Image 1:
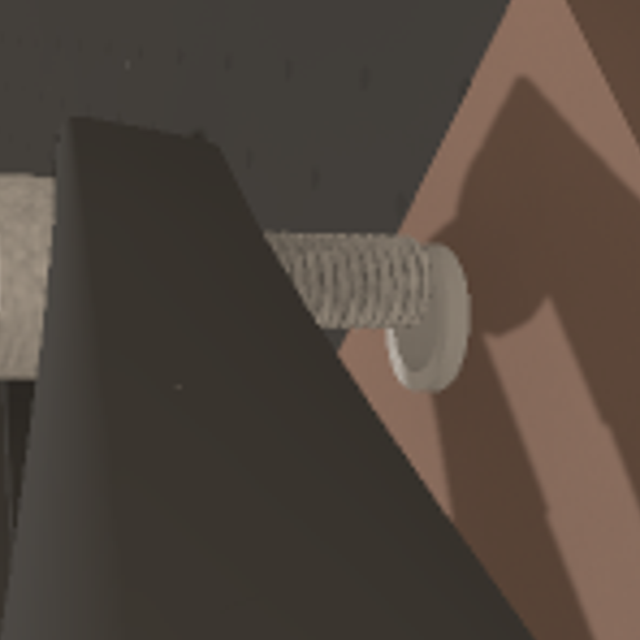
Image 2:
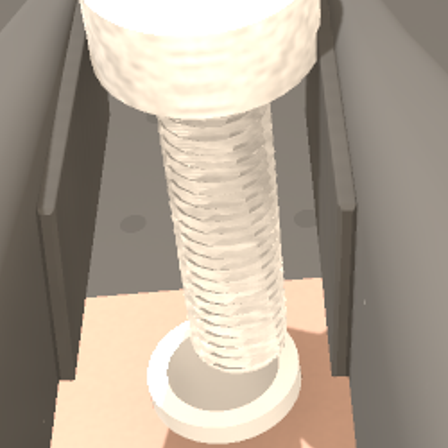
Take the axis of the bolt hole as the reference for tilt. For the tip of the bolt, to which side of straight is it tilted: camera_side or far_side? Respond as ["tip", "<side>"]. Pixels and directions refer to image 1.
["tip", "far_side"]
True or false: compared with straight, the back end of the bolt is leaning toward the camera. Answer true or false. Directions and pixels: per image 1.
true
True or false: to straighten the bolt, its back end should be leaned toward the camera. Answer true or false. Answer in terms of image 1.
false
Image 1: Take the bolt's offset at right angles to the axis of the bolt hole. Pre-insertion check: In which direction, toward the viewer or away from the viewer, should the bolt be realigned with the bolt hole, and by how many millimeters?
Toward the viewer, 1 mm
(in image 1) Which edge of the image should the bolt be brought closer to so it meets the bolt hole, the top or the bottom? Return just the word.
bottom
